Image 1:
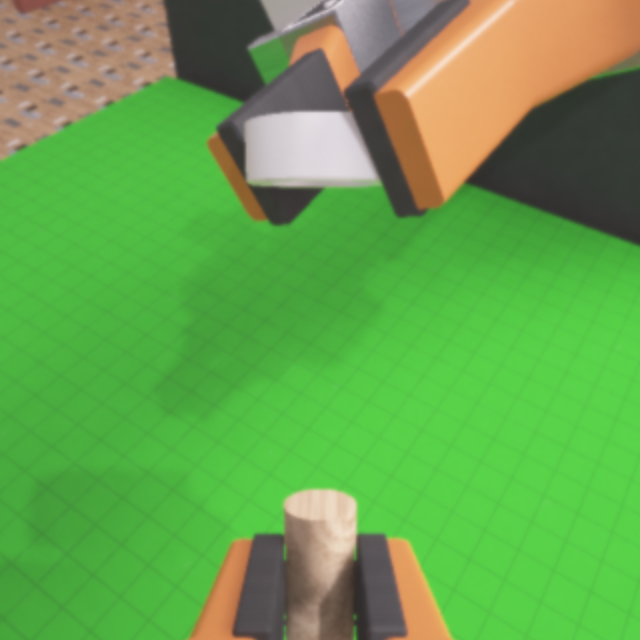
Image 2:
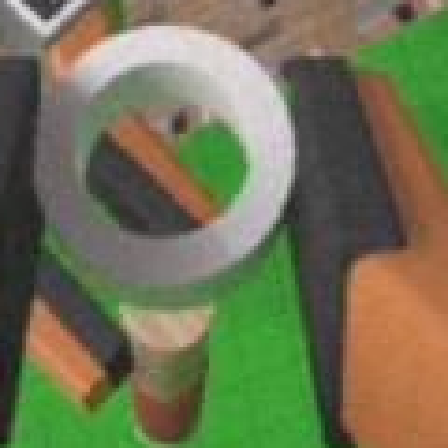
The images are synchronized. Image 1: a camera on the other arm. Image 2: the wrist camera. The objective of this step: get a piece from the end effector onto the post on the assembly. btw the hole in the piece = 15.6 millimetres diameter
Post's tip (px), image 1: (320, 503)
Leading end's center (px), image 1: (322, 183)
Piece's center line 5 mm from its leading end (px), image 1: (323, 148)
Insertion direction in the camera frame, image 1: [0.00, 0.98, 0.21]
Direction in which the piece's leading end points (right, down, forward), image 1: [0.00, 0.96, 0.28]
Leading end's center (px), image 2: (167, 179)
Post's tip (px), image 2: (167, 298)
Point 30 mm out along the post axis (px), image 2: (167, 236)
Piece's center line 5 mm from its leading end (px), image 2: (164, 159)
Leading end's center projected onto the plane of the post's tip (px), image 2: (167, 303)
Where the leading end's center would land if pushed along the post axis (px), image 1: (322, 502)
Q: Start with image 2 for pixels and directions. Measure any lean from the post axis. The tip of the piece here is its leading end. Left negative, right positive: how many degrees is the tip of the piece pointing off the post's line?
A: 3°
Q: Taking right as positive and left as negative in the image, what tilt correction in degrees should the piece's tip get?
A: -3°
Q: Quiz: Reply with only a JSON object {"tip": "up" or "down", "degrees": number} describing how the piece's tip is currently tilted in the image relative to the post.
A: {"tip": "down", "degrees": 3}
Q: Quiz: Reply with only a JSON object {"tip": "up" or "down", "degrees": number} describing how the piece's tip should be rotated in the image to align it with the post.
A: {"tip": "up", "degrees": 3}
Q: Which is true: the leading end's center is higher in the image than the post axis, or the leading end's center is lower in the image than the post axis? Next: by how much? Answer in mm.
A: 1 mm lower
